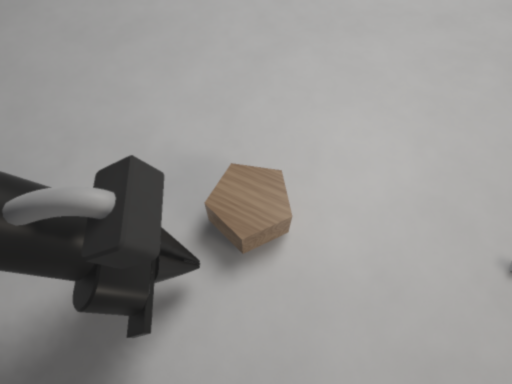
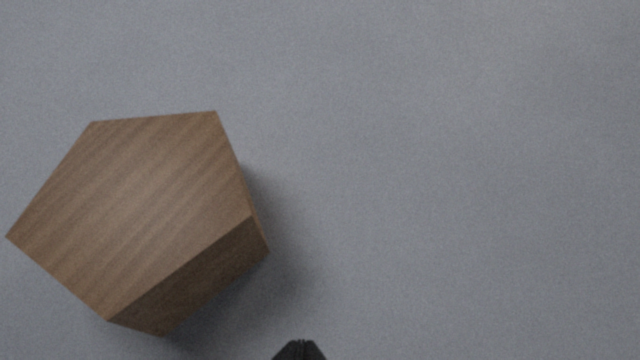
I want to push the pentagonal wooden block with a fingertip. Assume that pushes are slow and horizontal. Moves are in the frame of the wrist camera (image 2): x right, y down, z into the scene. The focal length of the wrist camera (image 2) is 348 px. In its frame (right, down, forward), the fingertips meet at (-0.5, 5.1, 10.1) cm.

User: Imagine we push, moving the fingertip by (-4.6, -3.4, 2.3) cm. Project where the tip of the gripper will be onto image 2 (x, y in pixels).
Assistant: (175, 228)

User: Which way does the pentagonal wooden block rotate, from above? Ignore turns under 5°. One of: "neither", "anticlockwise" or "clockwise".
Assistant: neither
